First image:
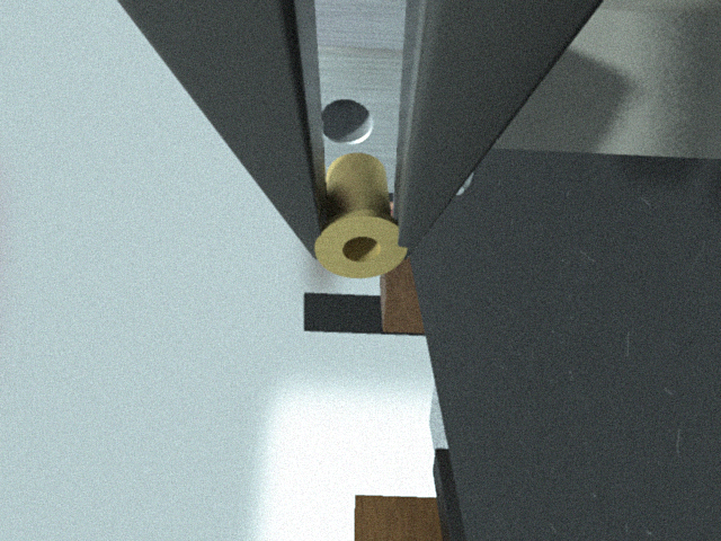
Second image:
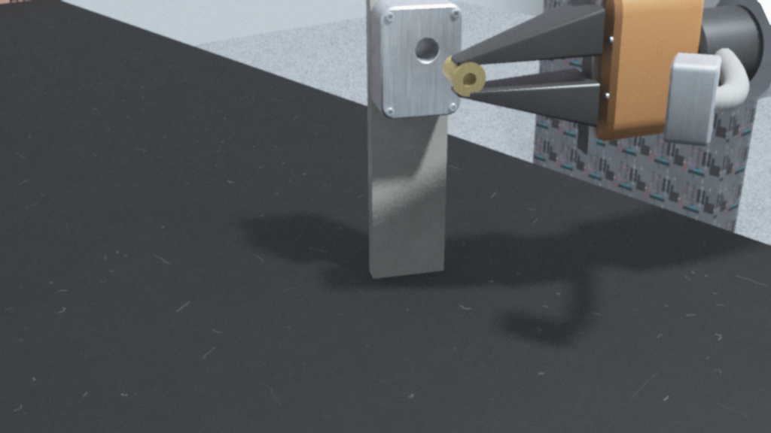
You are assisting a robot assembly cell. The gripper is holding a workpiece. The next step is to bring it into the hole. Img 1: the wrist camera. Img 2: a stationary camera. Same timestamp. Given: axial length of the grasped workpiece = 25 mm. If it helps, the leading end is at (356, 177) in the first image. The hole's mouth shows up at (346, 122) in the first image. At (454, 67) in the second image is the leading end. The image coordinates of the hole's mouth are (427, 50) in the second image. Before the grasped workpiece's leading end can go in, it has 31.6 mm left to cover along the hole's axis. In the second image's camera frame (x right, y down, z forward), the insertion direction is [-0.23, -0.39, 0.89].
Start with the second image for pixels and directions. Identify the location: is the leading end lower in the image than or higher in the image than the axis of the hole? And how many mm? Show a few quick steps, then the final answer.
Leading end at (454, 67), hole at (427, 50)
Gap along the axis ≈ 31.6 mm
Pushed straight in, it lands at (439, 55)
Its miss has a component of 5.7 px toward the bottom of the picture
Scale that way ≈ 1.56 px/mm
Offset = 5.7 / 1.56 = 3.7 mm
Final answer: lower, 3.7 mm

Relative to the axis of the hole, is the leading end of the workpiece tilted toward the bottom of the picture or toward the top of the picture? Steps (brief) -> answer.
Leading end at (454, 67)
20 mm back along its center line: (466, 77)
If it were straight, that would be at (464, 75)
The difference has a component of 2.3 px toward the bottom of the picture
At about 1.68 px/mm, that's 2.3 / 1.68 = 1.4 mm
Its rear end leans asin(1.4 / 20) = 4° that way, so its leading end points toward the top of the picture
Final answer: up

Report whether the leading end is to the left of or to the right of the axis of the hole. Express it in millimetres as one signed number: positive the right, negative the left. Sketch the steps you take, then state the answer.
Leading end at (454, 67), hole at (427, 50)
Gap along the axis ≈ 31.6 mm
Pushed straight in, it lands at (439, 55)
Its miss has a component of 12.0 px to the right
Scale that way ≈ 1.52 px/mm
Offset = 12.0 / 1.52 = 7.9 mm
Final answer: 7.9
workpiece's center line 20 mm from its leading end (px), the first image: (360, 234)
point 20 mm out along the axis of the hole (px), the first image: (343, 168)
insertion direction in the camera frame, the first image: [0.02, -0.81, 0.59]
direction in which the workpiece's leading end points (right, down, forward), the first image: [-0.05, -0.77, 0.64]
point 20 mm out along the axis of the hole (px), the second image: (436, 57)
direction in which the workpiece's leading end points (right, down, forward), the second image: [-0.30, -0.45, 0.84]
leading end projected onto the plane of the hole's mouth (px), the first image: (359, 100)
